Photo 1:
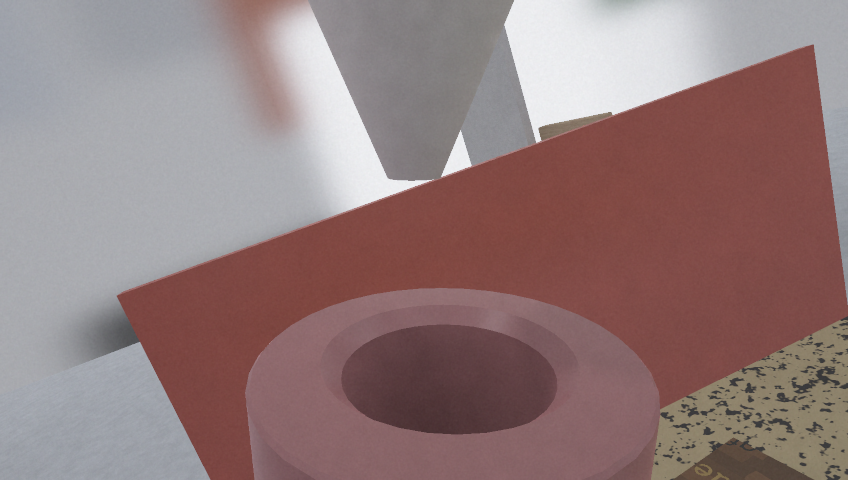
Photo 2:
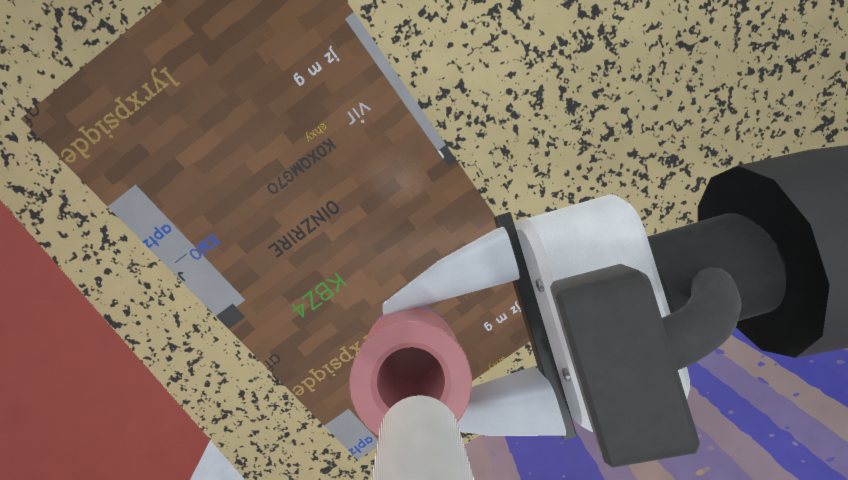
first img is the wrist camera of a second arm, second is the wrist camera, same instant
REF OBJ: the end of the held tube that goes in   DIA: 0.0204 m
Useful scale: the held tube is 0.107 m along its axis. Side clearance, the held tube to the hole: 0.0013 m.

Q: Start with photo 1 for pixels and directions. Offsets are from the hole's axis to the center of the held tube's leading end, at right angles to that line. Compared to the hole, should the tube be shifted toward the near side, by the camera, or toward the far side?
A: Toward the far side, 1.1 mm.
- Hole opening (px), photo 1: (448, 352)
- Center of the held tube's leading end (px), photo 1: (414, 177)
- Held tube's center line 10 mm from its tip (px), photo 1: (412, 66)
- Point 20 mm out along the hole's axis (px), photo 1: (450, 164)
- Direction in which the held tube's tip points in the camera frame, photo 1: [0.01, 0.97, 0.25]
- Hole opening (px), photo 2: (410, 383)
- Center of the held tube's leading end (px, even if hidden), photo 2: (417, 411)
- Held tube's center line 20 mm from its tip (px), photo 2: (419, 439)
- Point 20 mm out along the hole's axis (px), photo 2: (410, 401)
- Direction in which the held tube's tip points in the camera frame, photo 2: [-0.03, 0.03, 1.00]
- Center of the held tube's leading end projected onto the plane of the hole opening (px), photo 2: (417, 392)
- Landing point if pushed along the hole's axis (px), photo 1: (415, 357)
